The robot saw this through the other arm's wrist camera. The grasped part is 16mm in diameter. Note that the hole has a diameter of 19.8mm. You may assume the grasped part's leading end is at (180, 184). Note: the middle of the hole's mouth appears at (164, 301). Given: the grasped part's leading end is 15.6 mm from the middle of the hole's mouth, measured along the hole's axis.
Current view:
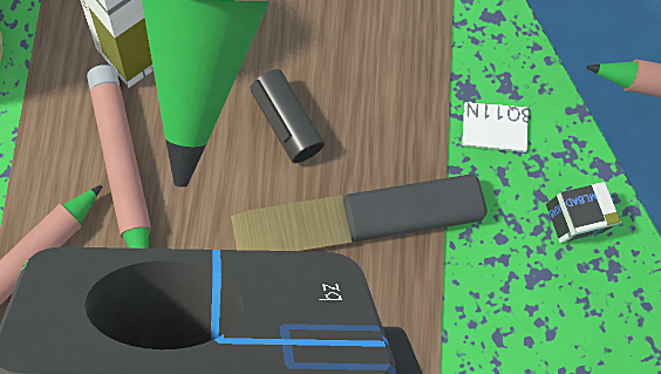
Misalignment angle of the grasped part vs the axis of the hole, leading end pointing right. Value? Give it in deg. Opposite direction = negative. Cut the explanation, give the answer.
-6
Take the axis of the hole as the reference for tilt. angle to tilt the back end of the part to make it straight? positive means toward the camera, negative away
+3°
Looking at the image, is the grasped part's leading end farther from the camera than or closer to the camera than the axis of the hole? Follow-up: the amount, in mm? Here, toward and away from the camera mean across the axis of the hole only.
1 mm farther
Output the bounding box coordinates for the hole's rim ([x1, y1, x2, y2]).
[85, 260, 243, 349]
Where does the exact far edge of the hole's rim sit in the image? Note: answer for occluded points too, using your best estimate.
(165, 260)
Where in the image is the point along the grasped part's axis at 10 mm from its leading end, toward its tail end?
(191, 99)
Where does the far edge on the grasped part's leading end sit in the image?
(180, 181)
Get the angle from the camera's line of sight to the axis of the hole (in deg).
56
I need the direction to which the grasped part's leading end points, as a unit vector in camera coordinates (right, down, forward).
[-0.12, 0.87, 0.48]
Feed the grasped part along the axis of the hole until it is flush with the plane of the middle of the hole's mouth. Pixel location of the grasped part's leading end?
(179, 297)
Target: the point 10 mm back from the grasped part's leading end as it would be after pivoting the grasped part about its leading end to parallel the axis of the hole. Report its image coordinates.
(181, 100)
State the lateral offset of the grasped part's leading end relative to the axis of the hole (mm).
2
